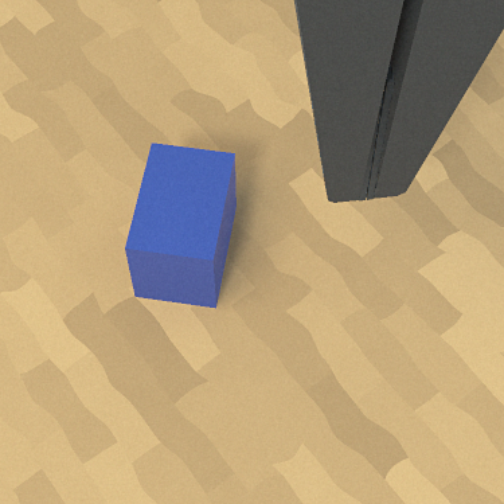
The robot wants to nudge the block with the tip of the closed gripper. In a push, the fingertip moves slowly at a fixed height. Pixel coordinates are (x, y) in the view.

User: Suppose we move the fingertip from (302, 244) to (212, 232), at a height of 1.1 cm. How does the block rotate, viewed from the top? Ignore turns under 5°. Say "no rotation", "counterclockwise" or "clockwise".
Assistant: no rotation

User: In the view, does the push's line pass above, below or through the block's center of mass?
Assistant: Through it

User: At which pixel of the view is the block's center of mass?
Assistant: (184, 226)

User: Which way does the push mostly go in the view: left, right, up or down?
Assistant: left
